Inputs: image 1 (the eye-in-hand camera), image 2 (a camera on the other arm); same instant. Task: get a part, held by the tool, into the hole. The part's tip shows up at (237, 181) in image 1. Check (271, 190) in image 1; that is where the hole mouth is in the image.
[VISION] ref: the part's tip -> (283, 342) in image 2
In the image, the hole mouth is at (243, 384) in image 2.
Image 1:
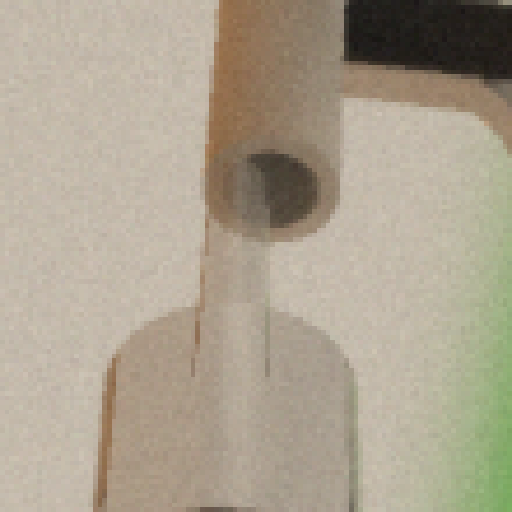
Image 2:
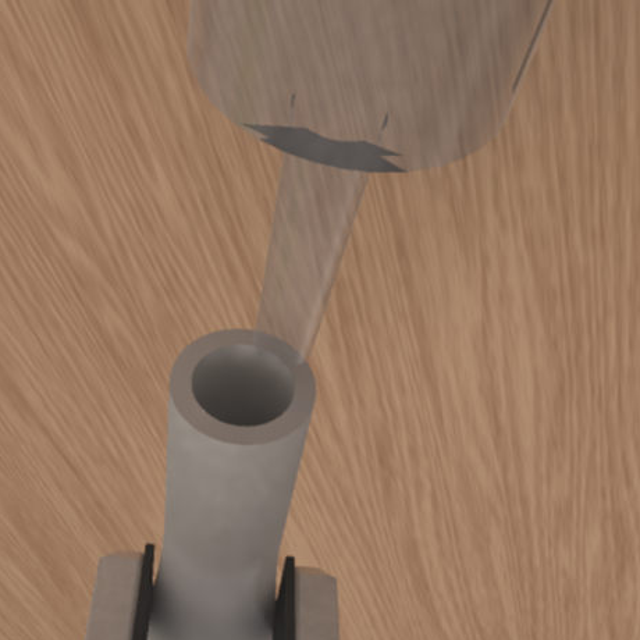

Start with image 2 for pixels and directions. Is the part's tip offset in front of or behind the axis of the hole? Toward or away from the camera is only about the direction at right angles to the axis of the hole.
behind
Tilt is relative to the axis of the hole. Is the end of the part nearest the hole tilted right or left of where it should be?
left
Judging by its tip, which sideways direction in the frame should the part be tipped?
Right
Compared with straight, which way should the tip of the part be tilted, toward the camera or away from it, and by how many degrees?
Toward the camera, 2°
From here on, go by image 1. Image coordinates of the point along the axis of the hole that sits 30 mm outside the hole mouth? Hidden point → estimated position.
(254, 492)
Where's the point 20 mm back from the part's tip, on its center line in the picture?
(231, 369)
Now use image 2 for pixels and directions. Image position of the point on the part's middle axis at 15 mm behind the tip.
(323, 177)
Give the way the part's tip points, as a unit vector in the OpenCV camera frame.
[-0.12, 0.56, 0.82]
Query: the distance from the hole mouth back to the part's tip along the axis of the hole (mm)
2 mm
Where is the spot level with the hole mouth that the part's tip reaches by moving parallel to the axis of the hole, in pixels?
(279, 361)
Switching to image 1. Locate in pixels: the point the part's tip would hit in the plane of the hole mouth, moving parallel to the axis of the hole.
(238, 163)
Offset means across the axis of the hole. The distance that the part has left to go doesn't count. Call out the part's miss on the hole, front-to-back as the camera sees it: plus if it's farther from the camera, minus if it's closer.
-2 mm
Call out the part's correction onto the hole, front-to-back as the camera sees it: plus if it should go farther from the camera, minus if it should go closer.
+2 mm
